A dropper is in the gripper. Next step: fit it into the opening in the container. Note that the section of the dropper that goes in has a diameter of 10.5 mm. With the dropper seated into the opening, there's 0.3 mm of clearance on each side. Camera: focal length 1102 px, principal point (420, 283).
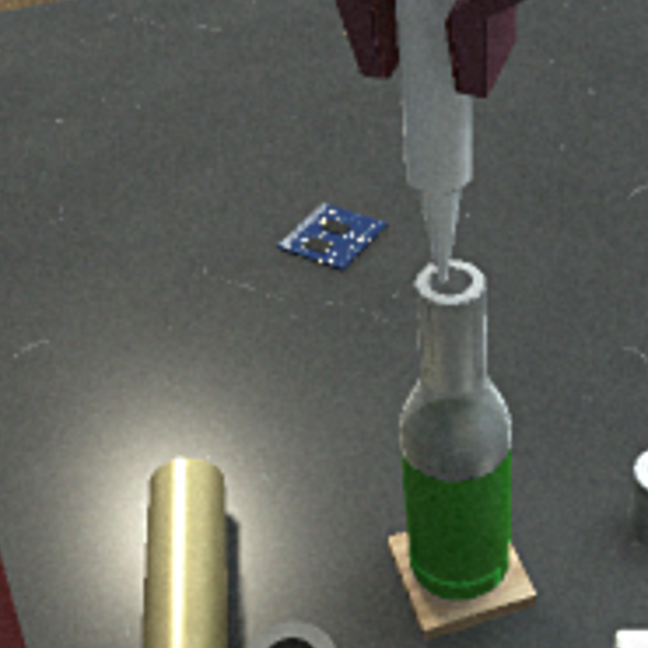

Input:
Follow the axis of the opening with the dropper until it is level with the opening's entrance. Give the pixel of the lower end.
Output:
(443, 293)

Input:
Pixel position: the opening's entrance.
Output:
(450, 280)

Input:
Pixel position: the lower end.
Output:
(442, 280)

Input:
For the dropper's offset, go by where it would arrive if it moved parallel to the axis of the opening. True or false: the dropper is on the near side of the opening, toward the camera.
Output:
True

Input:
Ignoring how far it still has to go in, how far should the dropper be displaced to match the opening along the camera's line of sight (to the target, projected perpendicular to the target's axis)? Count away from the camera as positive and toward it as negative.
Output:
+5 mm

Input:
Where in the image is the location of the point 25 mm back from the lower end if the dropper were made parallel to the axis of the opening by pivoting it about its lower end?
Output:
(439, 193)

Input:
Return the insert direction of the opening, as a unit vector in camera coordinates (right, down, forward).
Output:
[0.04, 0.77, 0.64]

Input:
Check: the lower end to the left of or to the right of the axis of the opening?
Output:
left

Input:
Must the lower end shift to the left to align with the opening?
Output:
no

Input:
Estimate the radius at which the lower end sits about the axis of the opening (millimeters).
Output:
5
